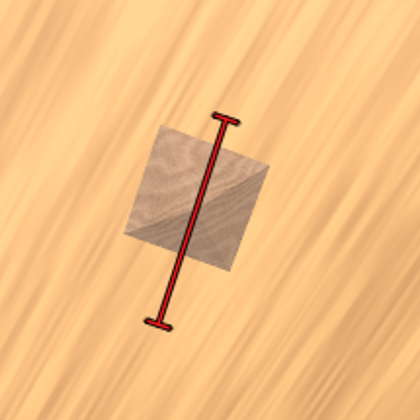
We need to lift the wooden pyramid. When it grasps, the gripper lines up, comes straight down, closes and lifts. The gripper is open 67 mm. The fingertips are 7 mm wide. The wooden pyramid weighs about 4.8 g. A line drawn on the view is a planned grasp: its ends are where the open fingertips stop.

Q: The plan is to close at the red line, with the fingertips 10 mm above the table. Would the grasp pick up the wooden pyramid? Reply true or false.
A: false
